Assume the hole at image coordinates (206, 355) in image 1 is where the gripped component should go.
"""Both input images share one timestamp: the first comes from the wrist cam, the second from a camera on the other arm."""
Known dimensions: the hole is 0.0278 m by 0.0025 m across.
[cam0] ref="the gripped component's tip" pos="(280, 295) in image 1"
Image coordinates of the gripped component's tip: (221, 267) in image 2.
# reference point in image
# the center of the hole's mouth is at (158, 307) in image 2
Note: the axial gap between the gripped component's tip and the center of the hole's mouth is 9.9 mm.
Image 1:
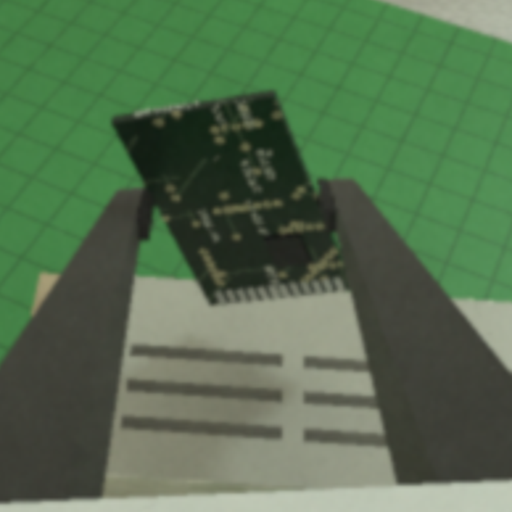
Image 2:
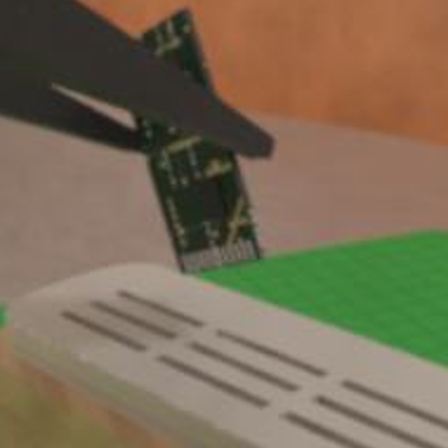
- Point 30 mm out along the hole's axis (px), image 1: (213, 249)
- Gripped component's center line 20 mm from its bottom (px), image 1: (247, 225)
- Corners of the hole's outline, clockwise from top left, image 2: (112, 293), (121, 290), (208, 323), (198, 327)
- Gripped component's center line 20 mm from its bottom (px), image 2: (191, 169)
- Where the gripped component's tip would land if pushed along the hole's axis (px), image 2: (224, 313)
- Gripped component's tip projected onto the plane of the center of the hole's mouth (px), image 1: (276, 328)
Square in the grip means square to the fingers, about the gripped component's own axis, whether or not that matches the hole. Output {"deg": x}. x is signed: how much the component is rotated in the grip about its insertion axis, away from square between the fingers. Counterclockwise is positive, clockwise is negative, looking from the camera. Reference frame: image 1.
{"deg": -7.8}
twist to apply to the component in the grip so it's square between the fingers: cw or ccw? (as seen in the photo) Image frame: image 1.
ccw
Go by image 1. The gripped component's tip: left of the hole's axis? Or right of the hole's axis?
Right
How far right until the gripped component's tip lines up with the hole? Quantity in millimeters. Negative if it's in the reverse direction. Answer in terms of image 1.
-12.2
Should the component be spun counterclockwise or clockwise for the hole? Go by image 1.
Counterclockwise
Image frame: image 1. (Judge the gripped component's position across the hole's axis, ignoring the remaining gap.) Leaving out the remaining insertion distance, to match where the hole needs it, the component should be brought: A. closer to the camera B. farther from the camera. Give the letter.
A
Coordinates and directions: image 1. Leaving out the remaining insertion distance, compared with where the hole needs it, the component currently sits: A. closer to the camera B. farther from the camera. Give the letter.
B
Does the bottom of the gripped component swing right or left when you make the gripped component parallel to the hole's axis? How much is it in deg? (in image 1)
21.0° left
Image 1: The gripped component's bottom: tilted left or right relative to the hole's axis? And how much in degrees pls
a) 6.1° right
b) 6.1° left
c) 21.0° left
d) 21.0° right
d
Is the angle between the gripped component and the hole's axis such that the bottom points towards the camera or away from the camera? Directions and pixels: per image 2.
Towards
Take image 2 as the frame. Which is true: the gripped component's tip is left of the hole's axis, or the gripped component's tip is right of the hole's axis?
Right
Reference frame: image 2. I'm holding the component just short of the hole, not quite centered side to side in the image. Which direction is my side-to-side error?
Rightward.
